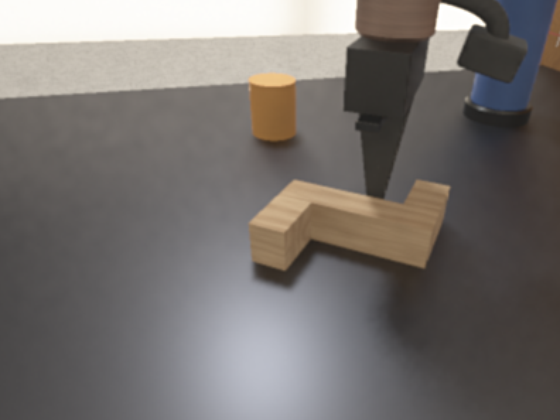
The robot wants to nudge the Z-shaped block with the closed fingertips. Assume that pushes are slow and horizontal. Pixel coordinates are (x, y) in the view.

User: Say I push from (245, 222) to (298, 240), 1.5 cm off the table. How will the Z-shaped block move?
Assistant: It slides, and turns counterclockwise by about 15° (seen from above).

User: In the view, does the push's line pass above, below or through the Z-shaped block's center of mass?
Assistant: Below it

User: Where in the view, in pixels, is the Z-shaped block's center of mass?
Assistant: (355, 221)

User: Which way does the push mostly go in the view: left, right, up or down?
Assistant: right
